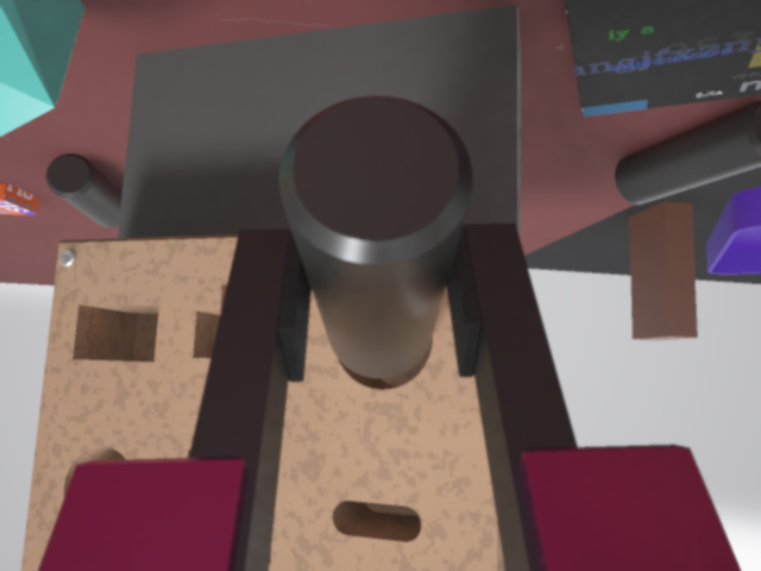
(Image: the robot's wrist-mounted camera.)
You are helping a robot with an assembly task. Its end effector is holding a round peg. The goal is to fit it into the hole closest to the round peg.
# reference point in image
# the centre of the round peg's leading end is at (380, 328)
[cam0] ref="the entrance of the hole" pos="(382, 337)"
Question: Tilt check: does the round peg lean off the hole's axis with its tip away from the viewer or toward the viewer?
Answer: Away

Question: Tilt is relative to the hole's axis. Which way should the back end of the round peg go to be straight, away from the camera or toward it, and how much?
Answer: Away from the camera, 11 degrees.

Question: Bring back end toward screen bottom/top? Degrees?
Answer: Toward screen bottom, 15°

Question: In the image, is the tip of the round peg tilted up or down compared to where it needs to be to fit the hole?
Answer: down
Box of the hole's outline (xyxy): [334, 287, 432, 389]
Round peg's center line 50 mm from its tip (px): (377, 230)
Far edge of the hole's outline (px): (336, 325)
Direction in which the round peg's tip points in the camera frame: [0.01, 0.35, 0.94]
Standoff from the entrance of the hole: 4.2 mm
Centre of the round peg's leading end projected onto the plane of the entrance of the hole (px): (384, 329)
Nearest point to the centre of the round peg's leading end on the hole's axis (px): (377, 336)
